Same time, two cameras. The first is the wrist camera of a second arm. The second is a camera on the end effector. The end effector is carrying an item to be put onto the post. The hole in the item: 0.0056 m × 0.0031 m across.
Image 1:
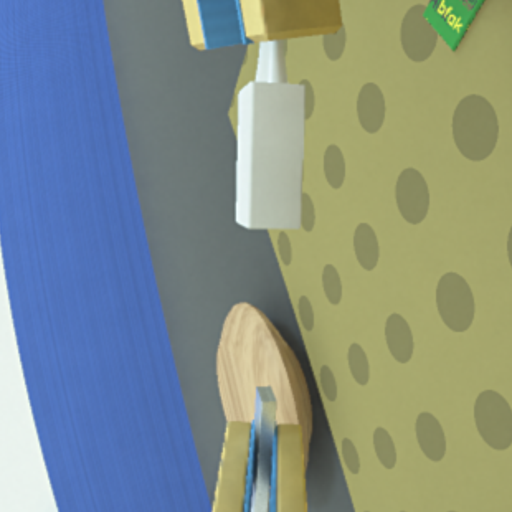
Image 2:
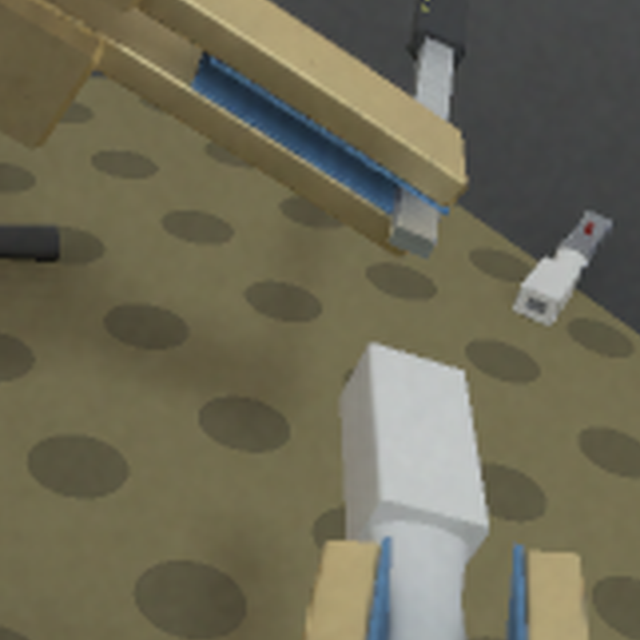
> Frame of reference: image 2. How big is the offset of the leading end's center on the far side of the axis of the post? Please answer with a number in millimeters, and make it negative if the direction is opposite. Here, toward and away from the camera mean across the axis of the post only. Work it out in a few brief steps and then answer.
Image 2: leading end at (402,384), post at (412,242)
Image 1: leading end at (267,225), post at (266,393)
Let g be the gap along the axis, d the offset away from image 2's camera, and s the offset to the right in image 2
s ≈ 0.7 mm
In image 2 it looks 14.2 mm out along the axis: 0.51 g + 0.86 d = 14.2
In image 1 it looks 25.8 mm out along the axis: 0.85 g + 0.29 d + 0.44 s = 25.8
Solving: g = 30.5 mm, d = -1.6 mm
Answer: -1.6
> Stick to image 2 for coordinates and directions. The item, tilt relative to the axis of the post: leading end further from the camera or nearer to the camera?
Nearer
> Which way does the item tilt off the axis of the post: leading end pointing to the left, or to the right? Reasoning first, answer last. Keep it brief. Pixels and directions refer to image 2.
Leading end at (402,384)
30 mm back along its center line: (426,618)
If it were straight, that would be at (377,604)
The difference has a component of 50.6 px to the right
At about 12.09 px/mm, that's 50.6 / 12.09 = 4.2 mm
Its rear end leans asin(4.2 / 30) = 8° that way, so its leading end points to the left
Answer: Left
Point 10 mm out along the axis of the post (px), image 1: (270,343)
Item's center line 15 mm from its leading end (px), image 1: (269,129)
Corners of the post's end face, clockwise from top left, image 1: (256,386), (270,385), (277,401), (261,402)
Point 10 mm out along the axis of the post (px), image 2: (406,287)
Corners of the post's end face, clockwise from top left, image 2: (397,225), (436,242), (427,259), (387,242)
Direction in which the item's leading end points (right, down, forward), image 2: [-0.08, -0.70, 0.71]
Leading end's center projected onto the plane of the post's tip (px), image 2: (419,231)
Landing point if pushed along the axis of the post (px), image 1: (256,393)
